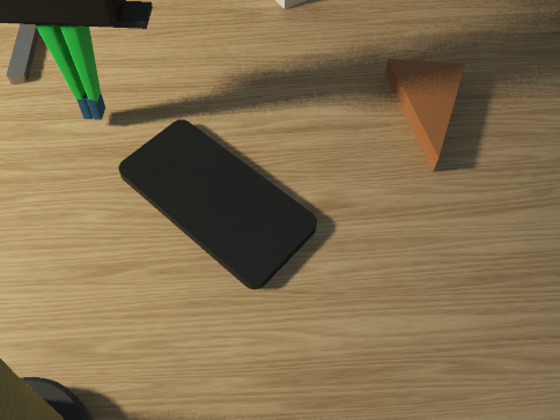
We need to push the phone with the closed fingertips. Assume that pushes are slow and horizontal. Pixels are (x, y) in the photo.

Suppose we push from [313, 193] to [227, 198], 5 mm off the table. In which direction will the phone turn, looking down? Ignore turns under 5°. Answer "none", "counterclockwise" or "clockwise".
clockwise
